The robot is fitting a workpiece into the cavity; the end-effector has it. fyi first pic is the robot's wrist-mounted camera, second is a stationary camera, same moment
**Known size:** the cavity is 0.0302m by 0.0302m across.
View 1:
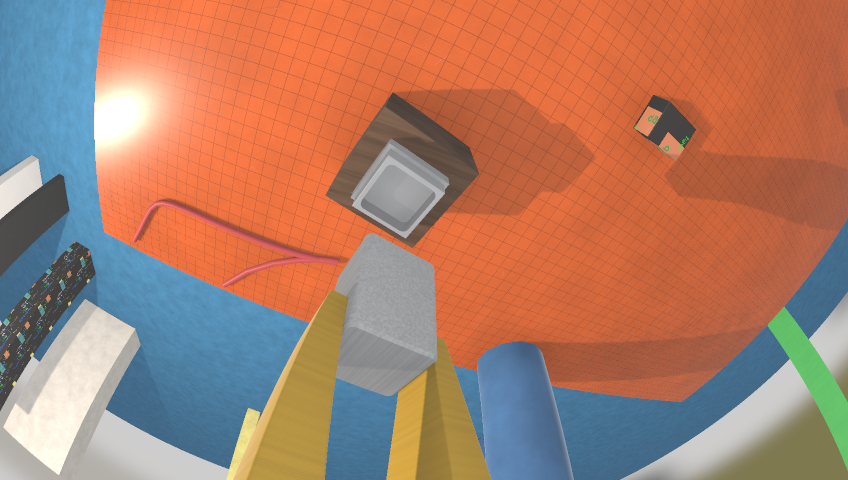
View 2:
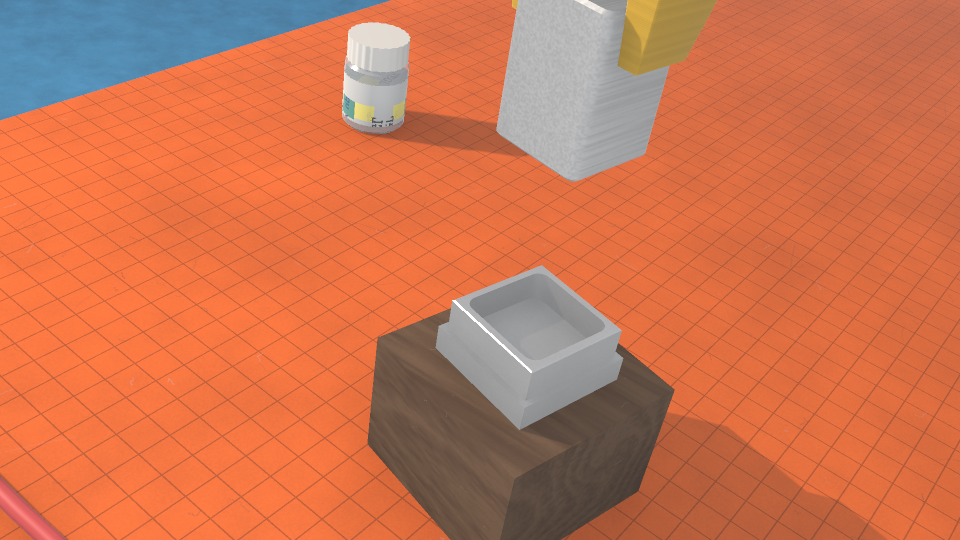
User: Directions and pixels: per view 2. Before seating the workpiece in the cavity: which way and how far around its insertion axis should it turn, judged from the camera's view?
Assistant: clockwise 3°

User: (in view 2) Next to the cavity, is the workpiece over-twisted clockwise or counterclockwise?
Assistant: counterclockwise

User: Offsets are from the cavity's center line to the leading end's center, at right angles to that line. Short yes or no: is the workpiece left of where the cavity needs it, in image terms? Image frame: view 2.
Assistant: Yes

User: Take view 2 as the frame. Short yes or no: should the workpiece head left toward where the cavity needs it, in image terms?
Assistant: No

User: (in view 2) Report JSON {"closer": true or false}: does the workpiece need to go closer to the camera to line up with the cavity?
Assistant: {"closer": false}

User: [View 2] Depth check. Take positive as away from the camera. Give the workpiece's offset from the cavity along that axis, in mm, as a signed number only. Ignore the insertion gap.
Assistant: -1.4
